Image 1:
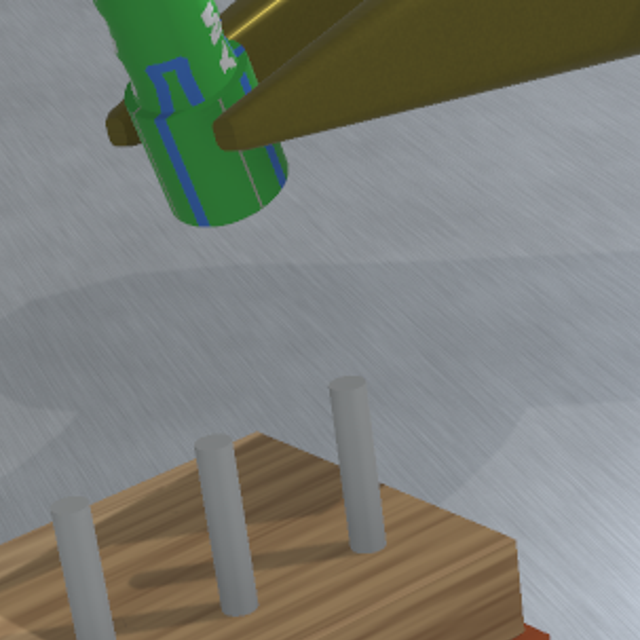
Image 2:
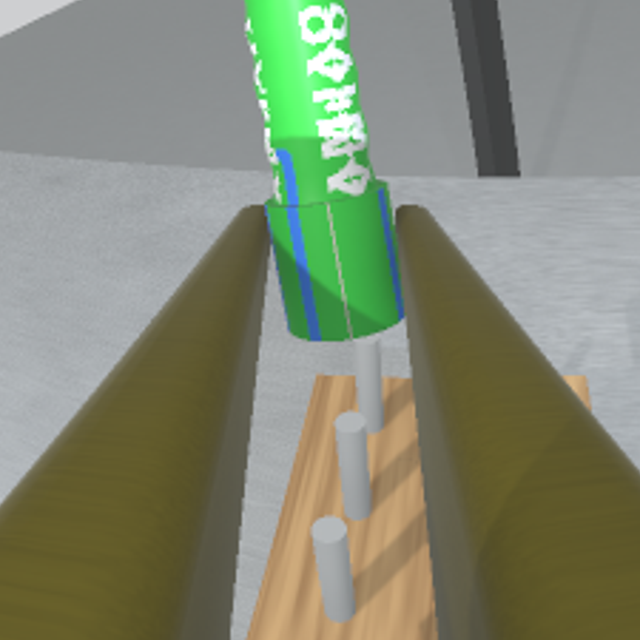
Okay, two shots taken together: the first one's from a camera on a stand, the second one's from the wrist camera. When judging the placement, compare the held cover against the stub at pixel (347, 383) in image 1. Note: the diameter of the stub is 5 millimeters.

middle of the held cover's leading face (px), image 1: [229, 187]
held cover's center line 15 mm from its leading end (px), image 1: [191, 93]
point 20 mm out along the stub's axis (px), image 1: [328, 243]
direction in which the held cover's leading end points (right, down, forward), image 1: [0.38, 0.66, 0.65]
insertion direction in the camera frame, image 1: [0.19, 0.88, 0.43]
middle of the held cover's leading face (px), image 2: [348, 320]
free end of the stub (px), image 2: [328, 529]
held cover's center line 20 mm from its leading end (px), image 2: [322, 172]
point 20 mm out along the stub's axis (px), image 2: [317, 441]
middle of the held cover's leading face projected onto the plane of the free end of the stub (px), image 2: [360, 470]
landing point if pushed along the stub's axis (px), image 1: [262, 408]
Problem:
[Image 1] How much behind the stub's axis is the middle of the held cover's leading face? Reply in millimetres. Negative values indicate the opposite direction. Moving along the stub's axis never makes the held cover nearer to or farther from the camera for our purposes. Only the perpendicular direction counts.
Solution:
-4.4
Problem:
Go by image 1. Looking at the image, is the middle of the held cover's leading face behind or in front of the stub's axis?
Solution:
in front
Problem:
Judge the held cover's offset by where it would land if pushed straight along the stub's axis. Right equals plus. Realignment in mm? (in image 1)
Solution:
11.6 mm
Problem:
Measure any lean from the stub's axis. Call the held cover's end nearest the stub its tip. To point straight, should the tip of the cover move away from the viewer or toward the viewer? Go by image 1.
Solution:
toward
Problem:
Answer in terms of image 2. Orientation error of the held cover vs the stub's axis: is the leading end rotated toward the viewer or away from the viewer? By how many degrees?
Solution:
21 degrees toward
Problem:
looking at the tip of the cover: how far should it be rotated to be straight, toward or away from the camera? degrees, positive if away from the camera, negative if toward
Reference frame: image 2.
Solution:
+21°
